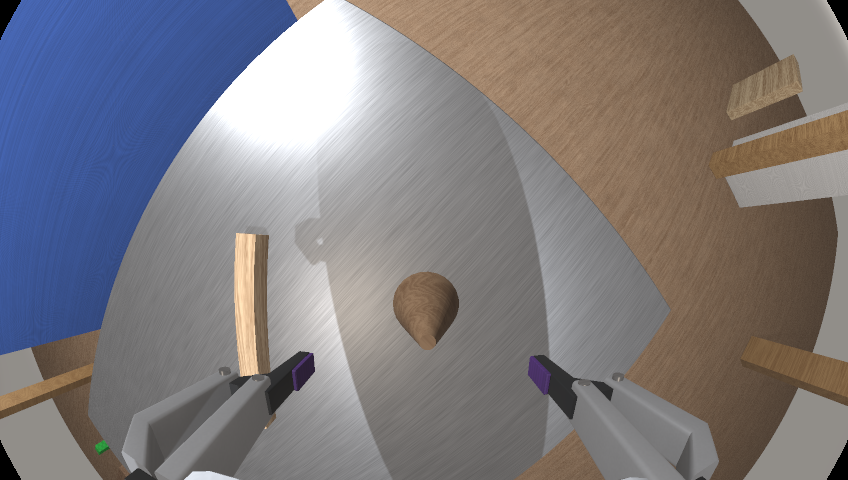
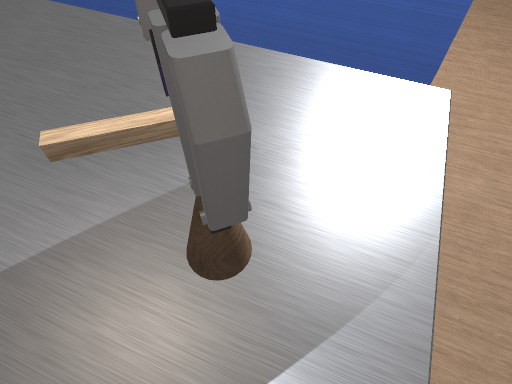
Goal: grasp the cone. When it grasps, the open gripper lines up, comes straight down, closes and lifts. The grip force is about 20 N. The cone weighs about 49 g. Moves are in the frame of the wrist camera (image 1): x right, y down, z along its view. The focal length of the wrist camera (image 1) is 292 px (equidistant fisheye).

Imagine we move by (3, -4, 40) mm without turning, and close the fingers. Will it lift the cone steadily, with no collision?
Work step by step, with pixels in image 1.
Open fingertips: (342, 328) and (510, 330)
Their height above the table: 76 mm
Way in: clear.
The fingers overlap it by 16 mm from their tips.
Width at the pads: 15 mm
Once gripped, the pads press on it about 15° from head-on.
Weight: about 49 g
Center of mass: (426, 312), 0 mm horizontally from the middle of where it's gripped
The pads can hold that.
Answer: Yes.

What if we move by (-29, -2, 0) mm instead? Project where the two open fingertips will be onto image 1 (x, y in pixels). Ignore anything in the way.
(259, 350) and (465, 365)

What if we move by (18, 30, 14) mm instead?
(362, 406) and (544, 401)

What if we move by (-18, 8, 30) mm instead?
(305, 351) and (477, 359)

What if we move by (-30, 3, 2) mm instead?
(261, 359) and (461, 374)

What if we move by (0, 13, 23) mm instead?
(332, 367) and (511, 370)

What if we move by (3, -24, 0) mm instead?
(316, 310) and (538, 313)

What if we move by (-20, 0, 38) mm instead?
(306, 333) and (472, 340)

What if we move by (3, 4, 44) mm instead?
(345, 339) and (507, 340)
